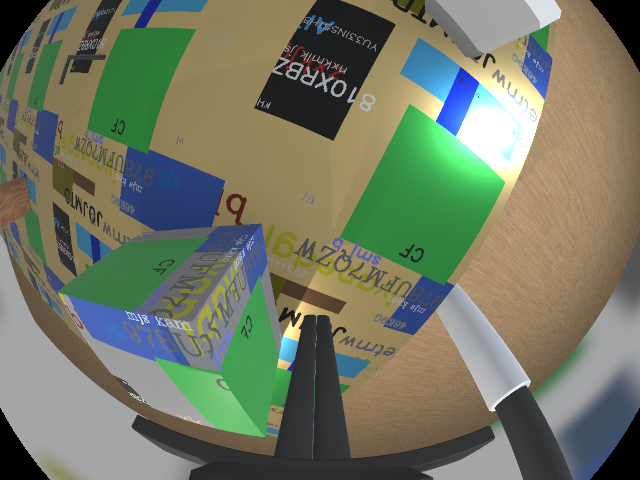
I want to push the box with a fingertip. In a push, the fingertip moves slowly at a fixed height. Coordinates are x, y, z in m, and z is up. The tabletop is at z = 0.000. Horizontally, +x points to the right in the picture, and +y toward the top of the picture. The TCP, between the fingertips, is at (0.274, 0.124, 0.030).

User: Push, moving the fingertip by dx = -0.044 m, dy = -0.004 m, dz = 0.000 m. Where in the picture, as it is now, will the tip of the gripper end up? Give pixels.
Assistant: (238, 319)

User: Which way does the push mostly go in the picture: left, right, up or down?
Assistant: left

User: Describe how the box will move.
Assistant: It slides along with almost no turn.

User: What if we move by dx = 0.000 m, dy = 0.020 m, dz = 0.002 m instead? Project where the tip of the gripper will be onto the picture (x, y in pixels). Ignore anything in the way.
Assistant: (316, 289)

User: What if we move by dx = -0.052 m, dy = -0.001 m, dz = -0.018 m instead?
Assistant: (233, 294)

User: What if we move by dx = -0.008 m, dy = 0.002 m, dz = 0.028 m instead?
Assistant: (297, 358)

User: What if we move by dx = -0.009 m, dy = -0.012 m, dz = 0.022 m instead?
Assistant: (296, 366)
